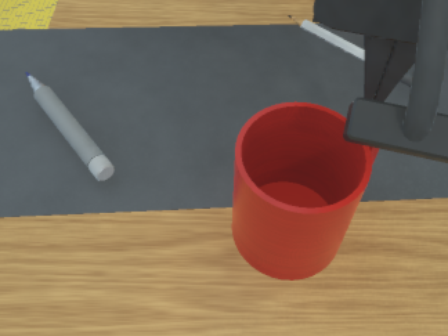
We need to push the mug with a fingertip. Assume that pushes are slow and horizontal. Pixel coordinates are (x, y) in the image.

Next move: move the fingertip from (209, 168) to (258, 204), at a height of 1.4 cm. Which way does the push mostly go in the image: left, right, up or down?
right

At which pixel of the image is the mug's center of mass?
(299, 195)

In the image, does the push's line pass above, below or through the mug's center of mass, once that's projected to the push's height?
Below it

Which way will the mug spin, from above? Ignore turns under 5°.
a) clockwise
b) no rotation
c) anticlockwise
c
